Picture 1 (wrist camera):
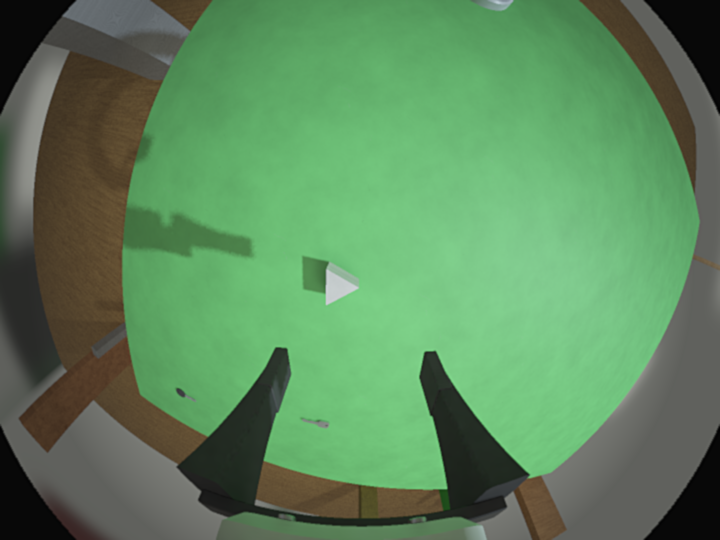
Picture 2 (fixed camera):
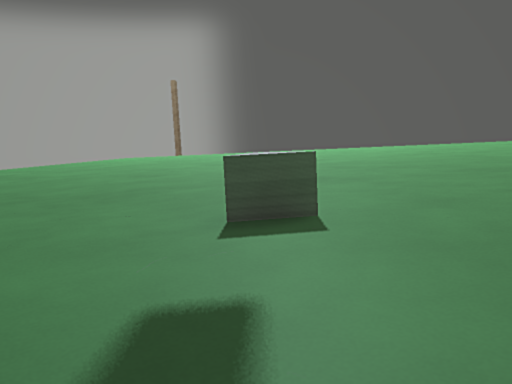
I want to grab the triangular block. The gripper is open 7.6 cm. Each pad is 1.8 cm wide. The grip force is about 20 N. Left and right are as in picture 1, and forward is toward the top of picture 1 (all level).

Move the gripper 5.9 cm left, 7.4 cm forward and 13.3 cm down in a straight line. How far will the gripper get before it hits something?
All the way
